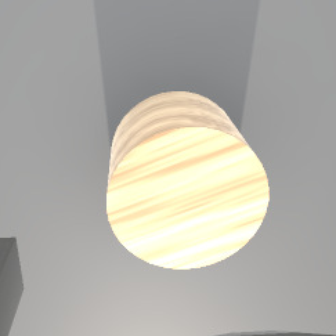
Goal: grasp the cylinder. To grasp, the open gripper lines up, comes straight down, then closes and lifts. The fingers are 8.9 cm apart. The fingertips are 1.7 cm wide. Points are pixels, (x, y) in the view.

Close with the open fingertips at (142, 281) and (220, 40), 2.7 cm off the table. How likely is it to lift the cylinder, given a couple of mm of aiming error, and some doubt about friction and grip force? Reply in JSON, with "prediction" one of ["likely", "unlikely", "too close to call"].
{"prediction": "likely"}
